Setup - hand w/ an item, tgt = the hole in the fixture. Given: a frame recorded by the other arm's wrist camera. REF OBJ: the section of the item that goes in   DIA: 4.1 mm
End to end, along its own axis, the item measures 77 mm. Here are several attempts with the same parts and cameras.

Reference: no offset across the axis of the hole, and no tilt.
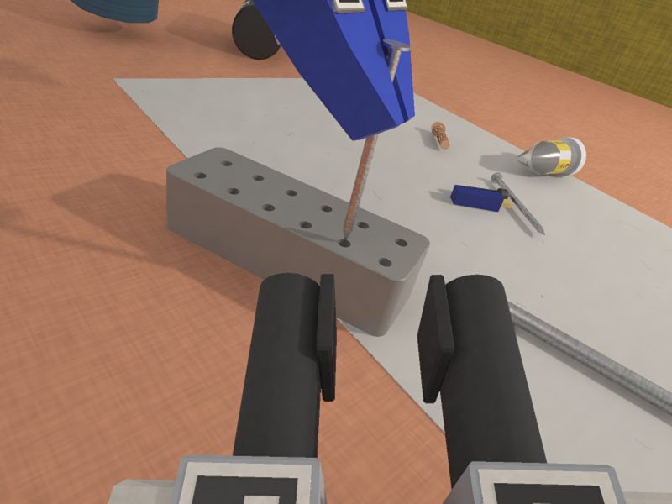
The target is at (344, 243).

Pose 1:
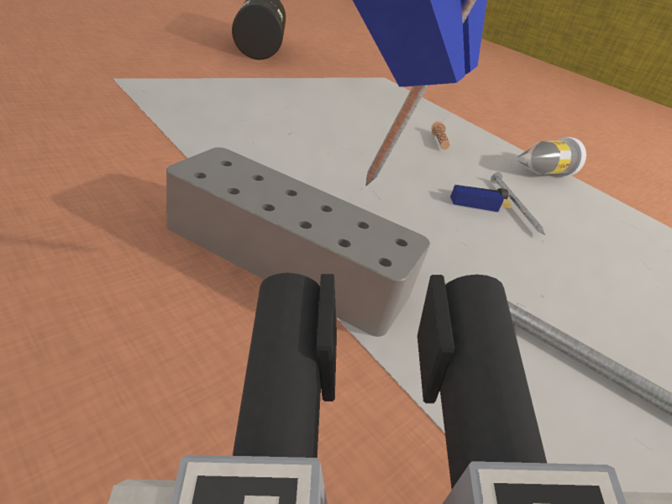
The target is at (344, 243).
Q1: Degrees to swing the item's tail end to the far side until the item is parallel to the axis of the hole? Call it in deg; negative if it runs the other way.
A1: 15.6
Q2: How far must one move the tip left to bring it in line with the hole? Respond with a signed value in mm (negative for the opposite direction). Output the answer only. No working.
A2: 2
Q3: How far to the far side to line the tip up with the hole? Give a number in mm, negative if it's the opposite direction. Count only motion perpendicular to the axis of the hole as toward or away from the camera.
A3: 1
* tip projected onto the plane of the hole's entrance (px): (349, 246)
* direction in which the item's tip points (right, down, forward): [-0.32, 0.57, 0.76]
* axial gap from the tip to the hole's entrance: 28 mm

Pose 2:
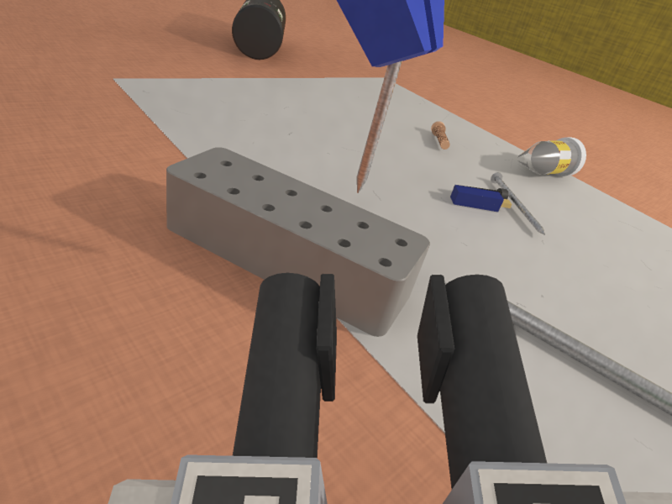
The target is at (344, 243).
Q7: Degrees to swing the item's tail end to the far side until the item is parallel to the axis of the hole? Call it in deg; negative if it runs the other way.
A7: -3.1
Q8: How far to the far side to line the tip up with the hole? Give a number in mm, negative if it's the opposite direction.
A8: 3
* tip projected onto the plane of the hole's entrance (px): (343, 246)
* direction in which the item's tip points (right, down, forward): [-0.23, 0.82, 0.52]
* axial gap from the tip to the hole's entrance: 25 mm

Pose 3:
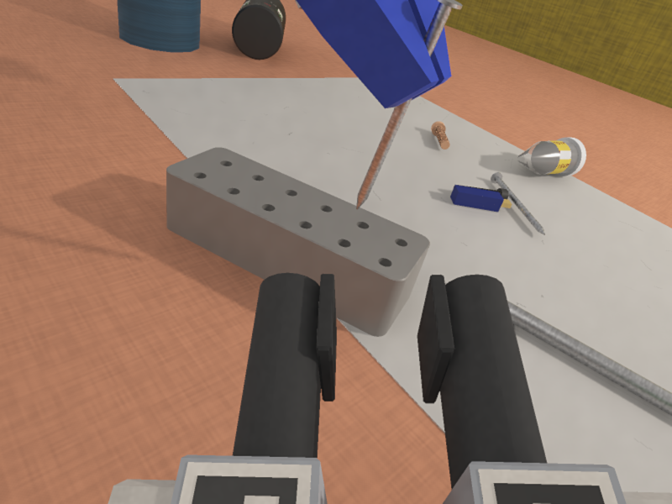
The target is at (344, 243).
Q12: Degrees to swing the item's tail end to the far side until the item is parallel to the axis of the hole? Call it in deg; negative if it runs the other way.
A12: 2.6
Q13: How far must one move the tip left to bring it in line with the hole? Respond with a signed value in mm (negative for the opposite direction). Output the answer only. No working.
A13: 1
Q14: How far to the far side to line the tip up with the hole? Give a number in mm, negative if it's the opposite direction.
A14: 1
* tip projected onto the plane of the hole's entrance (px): (347, 244)
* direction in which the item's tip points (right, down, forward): [-0.32, 0.73, 0.60]
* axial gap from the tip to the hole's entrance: 17 mm

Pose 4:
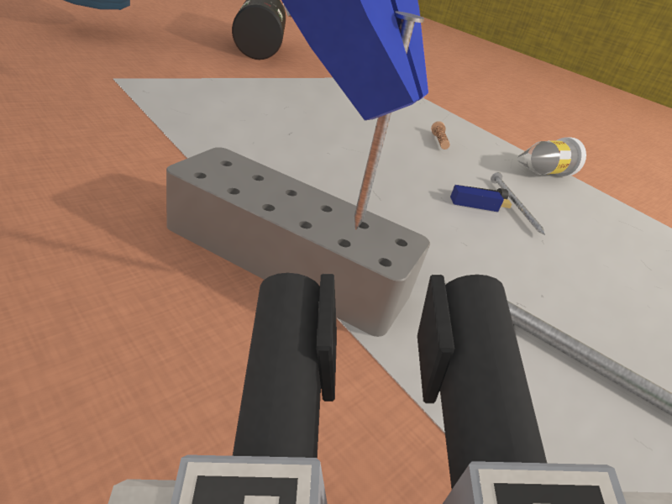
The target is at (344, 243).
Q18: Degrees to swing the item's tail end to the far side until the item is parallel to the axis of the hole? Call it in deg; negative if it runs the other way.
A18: -0.5
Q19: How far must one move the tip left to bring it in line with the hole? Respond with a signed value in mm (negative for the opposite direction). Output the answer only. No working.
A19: 3
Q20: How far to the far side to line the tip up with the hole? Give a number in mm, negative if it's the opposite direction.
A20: 4
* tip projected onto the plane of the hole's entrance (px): (350, 249)
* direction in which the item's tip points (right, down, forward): [-0.18, 0.81, 0.56]
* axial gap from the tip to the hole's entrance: 10 mm

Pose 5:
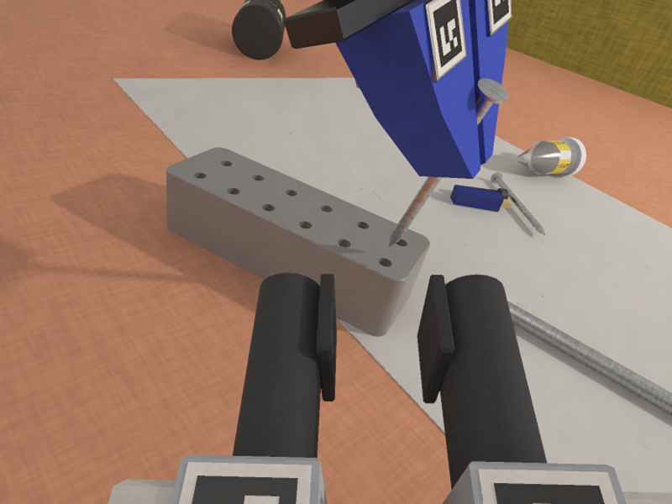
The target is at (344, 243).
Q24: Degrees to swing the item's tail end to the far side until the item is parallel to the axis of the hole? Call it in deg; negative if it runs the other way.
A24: 18.3
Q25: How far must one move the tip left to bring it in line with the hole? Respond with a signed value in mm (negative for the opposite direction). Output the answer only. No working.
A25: 18
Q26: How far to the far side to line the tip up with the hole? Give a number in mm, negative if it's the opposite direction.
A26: 1
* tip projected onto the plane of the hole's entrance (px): (385, 256)
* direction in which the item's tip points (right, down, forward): [-0.27, 0.54, 0.80]
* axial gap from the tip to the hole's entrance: 5 mm

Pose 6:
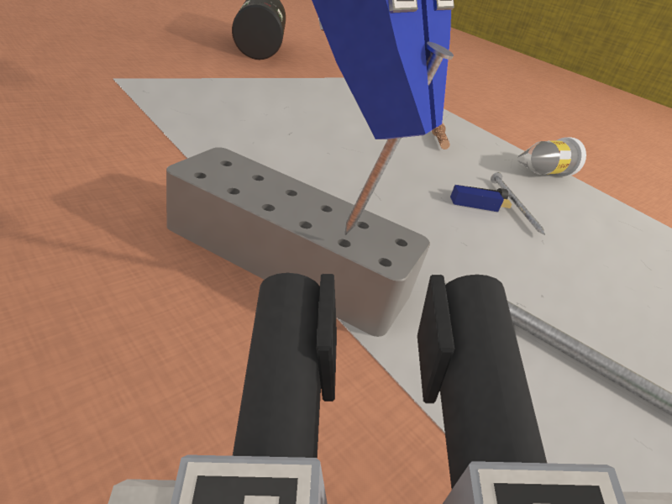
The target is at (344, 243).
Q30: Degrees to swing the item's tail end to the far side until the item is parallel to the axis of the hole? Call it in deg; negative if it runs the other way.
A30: 3.3
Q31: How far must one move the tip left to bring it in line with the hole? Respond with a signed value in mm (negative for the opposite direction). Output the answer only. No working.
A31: 0
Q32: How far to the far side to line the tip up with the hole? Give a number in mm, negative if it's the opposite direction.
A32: 1
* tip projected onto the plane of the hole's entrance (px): (342, 244)
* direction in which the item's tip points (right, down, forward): [-0.36, 0.71, 0.61]
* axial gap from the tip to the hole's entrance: 5 mm

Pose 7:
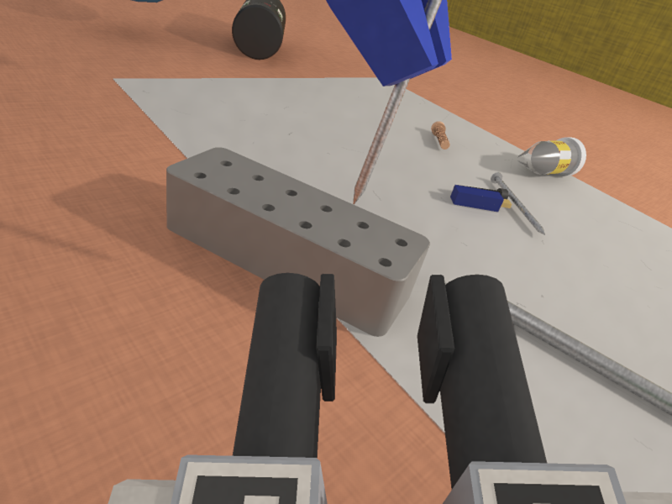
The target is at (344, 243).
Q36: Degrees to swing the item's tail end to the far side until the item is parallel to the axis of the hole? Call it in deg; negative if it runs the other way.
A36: -11.5
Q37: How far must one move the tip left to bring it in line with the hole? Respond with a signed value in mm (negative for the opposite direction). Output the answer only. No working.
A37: 0
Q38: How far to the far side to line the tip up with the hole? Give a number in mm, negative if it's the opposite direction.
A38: 5
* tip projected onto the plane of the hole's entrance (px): (341, 249)
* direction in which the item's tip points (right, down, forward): [-0.34, 0.85, 0.39]
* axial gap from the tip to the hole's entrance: 22 mm
